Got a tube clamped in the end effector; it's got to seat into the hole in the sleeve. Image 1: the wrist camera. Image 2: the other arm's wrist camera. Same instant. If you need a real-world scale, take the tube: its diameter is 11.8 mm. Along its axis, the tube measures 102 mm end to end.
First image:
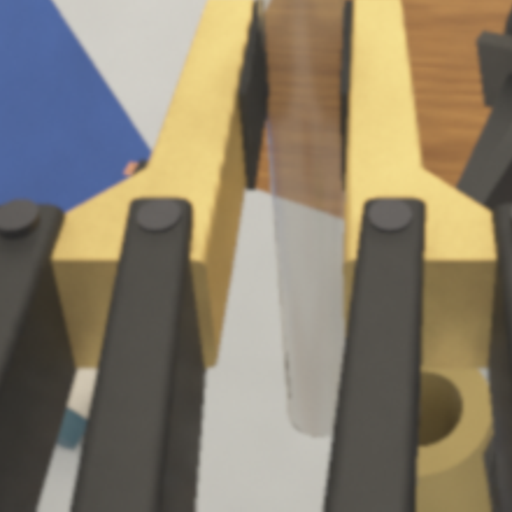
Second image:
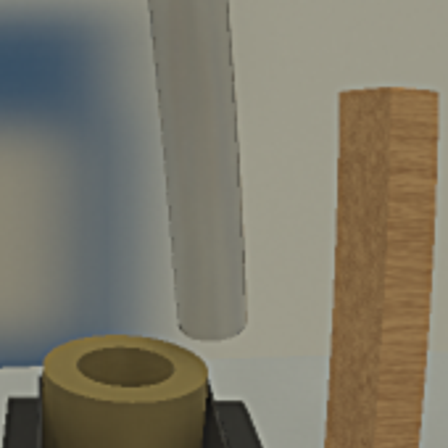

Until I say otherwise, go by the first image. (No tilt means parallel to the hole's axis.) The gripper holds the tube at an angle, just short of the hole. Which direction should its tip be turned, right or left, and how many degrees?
Right, 9 degrees
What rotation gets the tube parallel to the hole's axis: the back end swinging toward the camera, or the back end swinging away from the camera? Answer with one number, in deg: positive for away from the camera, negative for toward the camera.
2
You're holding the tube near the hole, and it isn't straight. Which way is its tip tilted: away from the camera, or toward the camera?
away
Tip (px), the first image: [320, 411]
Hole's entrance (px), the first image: [420, 408]
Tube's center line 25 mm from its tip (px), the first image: [315, 318]
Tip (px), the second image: [212, 326]
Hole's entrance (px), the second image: [125, 366]
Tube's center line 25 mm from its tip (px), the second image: [203, 185]
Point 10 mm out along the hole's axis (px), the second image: [128, 307]
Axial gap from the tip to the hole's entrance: 3.2 mm
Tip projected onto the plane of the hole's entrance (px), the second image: [211, 344]
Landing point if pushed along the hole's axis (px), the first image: [323, 422]
